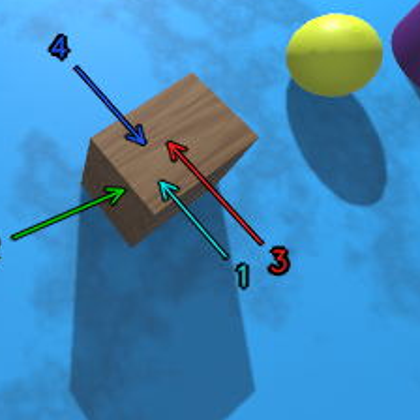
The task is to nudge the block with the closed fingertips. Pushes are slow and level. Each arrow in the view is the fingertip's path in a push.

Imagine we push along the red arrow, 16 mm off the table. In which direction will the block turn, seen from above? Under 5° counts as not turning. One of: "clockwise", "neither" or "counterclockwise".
counterclockwise
